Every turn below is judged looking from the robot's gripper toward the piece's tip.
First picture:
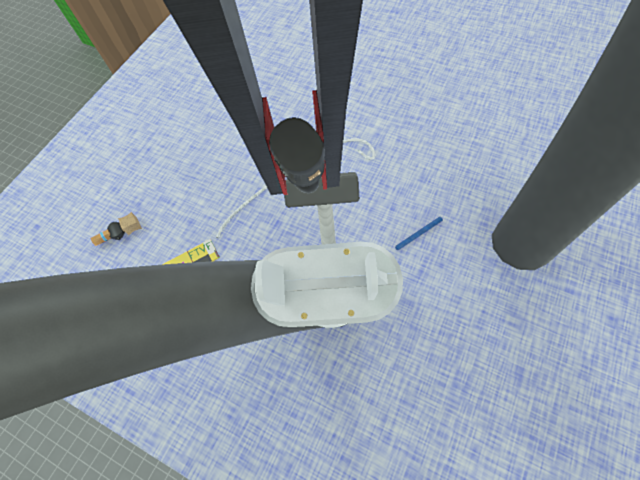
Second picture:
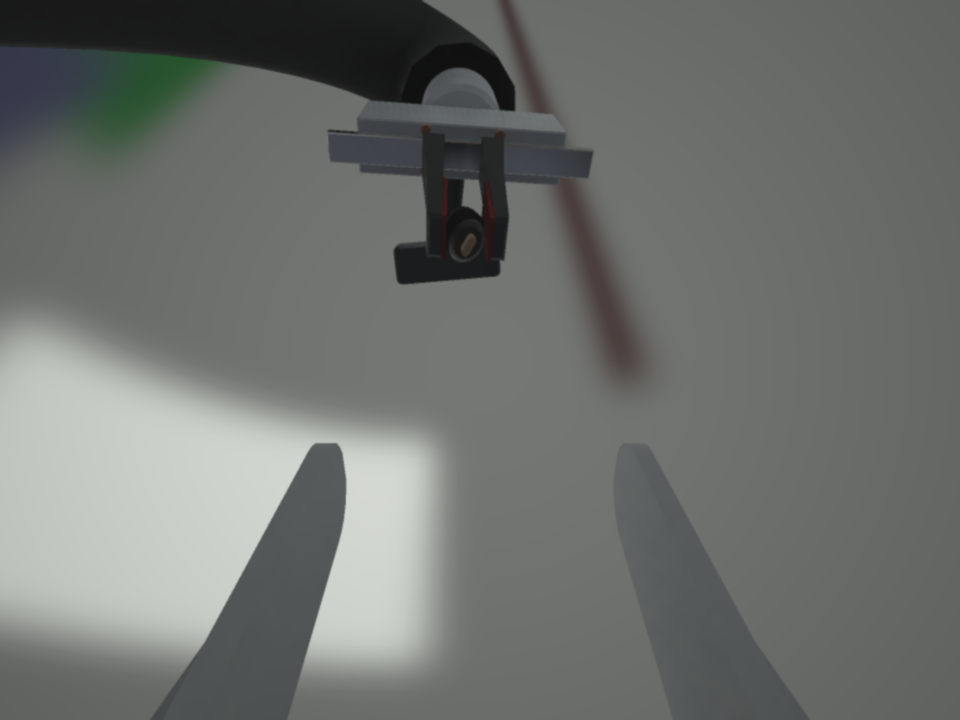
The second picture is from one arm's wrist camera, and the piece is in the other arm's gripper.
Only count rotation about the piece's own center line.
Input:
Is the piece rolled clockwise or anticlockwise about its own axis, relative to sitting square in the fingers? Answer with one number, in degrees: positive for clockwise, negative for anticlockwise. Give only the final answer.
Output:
-28

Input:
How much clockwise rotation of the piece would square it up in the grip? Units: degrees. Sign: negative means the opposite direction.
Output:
28

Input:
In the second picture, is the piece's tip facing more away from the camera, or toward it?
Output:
Toward
